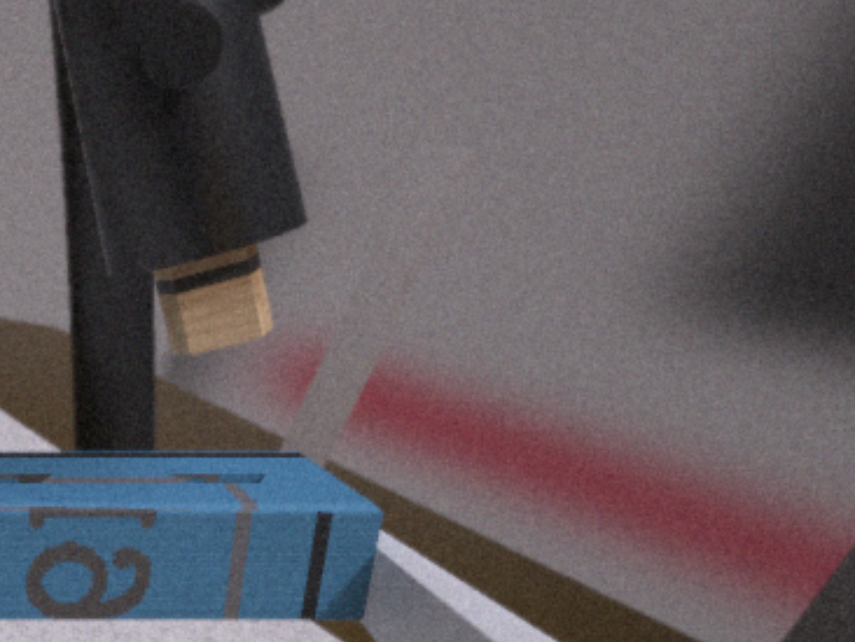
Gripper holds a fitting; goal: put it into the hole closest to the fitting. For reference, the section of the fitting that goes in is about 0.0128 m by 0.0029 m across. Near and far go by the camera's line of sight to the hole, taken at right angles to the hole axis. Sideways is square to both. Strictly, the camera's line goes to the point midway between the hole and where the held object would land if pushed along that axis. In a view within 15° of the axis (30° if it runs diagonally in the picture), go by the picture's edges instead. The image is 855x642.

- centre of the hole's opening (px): (221, 478)
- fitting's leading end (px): (224, 344)
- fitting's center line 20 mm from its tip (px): (191, 191)
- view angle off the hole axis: 70°
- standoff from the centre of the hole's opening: 18.4 mm
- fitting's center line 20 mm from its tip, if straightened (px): (242, 183)
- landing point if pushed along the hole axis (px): (208, 476)
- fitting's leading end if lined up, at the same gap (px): (237, 345)

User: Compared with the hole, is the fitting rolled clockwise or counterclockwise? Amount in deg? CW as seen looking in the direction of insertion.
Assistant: 11° clockwise

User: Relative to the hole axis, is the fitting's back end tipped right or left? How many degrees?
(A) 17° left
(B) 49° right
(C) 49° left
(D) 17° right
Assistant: A
